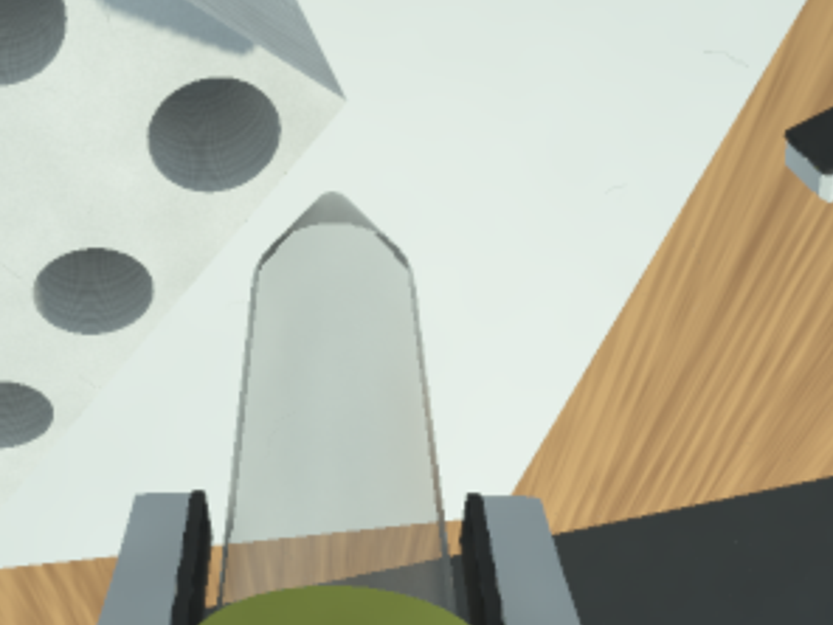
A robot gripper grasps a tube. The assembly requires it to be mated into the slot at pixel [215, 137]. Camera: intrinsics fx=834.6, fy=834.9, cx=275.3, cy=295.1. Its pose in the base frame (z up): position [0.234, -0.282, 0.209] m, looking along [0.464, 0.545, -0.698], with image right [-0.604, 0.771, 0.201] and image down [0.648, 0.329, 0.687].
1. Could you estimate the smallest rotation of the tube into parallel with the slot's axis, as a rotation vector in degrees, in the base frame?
[-14, -6, 0]
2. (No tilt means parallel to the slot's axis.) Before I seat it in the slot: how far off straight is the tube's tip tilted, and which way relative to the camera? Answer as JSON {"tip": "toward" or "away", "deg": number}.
{"tip": "away", "deg": 8}
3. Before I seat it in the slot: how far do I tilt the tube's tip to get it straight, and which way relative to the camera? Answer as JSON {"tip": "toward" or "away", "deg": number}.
{"tip": "toward", "deg": 8}
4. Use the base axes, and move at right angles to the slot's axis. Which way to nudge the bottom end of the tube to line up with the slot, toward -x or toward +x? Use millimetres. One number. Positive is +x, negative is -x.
12
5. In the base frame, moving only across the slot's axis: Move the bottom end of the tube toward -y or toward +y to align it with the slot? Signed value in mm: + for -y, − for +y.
14
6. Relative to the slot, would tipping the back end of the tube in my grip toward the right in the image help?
Yes
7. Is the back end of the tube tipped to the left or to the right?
left
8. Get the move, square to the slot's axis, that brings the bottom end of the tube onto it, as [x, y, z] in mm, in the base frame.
[11.6, -13.9, 0.0]
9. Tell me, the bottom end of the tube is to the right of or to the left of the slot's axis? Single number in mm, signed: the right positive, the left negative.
18
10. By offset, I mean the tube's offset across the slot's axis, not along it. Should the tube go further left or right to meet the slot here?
left
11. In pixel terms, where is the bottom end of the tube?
(332, 206)
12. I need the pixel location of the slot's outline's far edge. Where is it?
(234, 187)
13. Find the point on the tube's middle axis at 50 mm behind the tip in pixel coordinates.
(333, 405)
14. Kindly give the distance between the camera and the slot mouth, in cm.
17.8 cm
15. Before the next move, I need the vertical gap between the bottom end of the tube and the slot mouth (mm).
28 mm
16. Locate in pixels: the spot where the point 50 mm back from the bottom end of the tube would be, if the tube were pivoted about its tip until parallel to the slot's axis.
(417, 416)
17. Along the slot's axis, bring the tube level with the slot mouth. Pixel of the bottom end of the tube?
(299, 125)
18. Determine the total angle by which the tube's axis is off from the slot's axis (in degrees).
15°
